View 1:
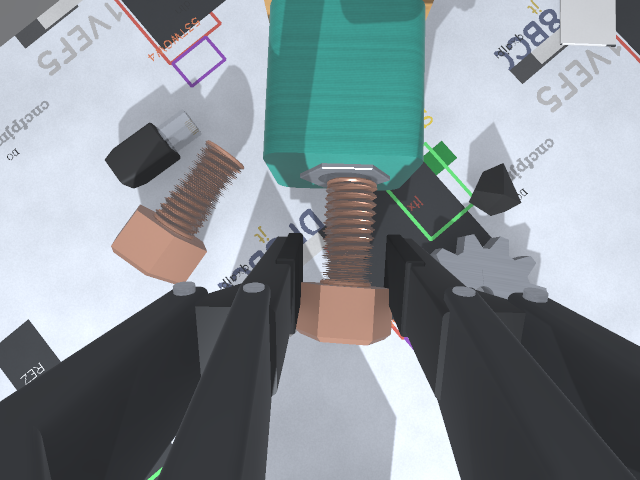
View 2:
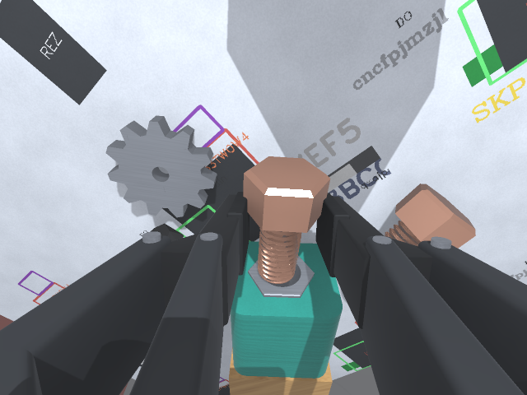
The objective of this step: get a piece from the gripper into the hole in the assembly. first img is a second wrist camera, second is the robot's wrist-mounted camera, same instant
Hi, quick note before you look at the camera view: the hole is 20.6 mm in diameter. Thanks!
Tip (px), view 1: (351, 183)
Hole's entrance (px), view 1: (344, 179)
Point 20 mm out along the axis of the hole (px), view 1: (343, 230)
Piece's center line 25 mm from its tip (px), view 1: (347, 247)
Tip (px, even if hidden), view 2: (276, 269)
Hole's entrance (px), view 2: (281, 271)
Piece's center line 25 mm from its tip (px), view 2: (280, 233)
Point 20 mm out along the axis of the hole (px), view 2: (283, 242)
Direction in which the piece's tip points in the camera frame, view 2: [-0.06, 0.83, 0.55]
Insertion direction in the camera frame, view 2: [-0.02, 0.85, 0.53]
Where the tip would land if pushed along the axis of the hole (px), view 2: (276, 271)
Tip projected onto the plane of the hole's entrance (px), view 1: (351, 179)

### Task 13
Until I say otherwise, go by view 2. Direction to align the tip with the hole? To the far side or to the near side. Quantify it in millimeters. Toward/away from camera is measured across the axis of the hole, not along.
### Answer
Far side, 0.7 mm

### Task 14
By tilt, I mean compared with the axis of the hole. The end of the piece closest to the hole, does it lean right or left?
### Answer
It leans left.

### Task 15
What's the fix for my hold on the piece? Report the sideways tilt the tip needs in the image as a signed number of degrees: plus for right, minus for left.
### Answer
2°

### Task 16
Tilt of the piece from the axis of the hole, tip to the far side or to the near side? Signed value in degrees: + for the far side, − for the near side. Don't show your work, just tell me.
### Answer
1

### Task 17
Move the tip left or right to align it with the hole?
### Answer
Right

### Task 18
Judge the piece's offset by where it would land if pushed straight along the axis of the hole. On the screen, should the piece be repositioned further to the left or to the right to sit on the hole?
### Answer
It should be repositioned further to the right.

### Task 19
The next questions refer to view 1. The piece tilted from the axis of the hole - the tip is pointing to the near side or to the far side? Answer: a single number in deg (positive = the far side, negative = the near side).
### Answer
1

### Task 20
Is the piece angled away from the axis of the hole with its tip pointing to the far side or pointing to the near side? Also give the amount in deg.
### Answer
Far side, 1 deg

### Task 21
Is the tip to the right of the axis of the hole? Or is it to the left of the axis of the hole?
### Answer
Right

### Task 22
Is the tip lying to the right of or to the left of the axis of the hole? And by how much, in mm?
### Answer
Right, 2.7 mm
